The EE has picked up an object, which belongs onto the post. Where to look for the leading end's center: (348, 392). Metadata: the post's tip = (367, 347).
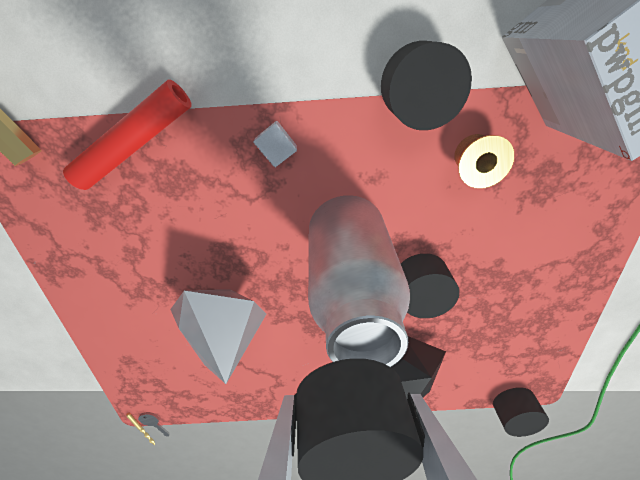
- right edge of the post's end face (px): (406, 342)
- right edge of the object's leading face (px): (401, 384)
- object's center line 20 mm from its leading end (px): (356, 437)
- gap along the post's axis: 28 mm
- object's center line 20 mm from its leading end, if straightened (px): (353, 436)
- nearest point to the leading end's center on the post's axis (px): (375, 394)
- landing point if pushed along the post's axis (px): (343, 345)
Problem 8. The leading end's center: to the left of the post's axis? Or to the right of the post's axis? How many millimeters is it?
left, 12 mm
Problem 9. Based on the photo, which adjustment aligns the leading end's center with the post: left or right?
right
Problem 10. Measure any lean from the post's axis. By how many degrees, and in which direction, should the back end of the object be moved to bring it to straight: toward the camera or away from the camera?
2.0°, toward the camera
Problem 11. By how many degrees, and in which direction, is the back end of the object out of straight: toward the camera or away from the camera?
2.0°, away from the camera
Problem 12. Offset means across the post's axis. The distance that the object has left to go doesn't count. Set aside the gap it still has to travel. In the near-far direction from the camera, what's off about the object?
It's too near the camera.
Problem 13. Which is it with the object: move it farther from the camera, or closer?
Move it farther from the camera, 4 mm.
